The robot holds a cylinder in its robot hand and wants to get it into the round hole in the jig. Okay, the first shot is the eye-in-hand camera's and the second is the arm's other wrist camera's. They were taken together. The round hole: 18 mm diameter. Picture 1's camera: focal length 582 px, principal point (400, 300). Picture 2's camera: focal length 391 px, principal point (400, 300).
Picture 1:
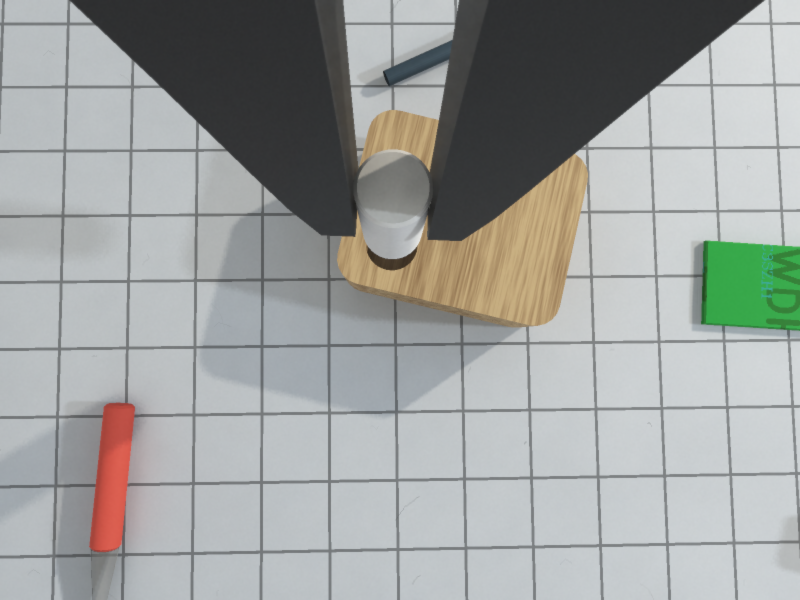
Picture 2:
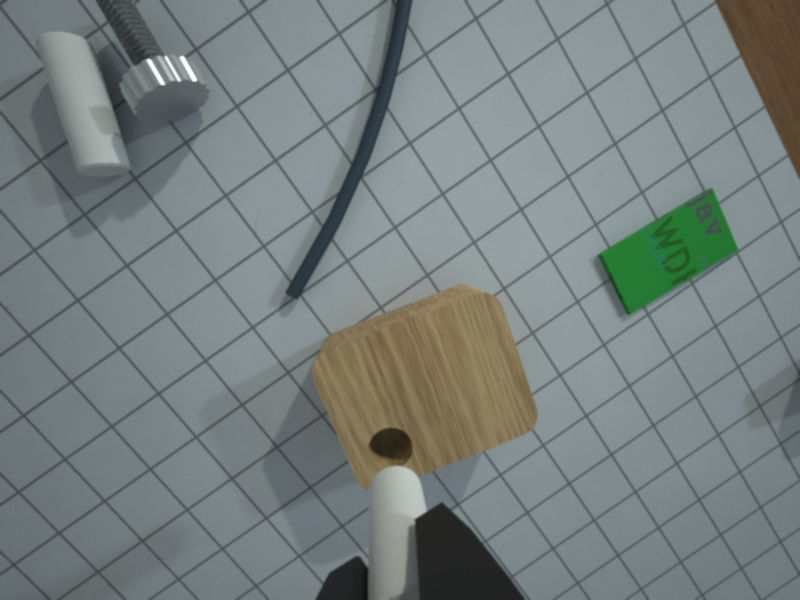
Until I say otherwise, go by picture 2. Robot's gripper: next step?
It's lined up and straight, so push it straight in.
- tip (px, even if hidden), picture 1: (392, 230)
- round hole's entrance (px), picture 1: (391, 244)
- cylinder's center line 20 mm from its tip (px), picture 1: (392, 215)
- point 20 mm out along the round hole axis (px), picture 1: (392, 234)
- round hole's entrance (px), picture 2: (390, 448)
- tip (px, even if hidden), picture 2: (395, 489)
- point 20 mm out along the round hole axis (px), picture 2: (393, 477)
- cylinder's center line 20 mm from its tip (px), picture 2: (399, 532)
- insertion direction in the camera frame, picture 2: [-0.08, -0.14, 0.99]
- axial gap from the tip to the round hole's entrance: 26 mm
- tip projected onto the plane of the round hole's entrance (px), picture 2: (390, 448)
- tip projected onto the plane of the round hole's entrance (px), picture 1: (391, 244)
